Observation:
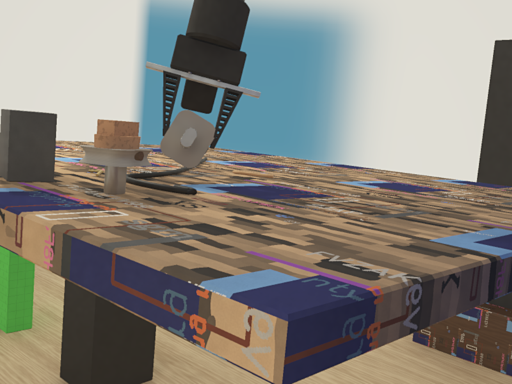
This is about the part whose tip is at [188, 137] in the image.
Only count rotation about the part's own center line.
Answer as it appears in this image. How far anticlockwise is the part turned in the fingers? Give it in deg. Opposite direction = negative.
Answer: -17
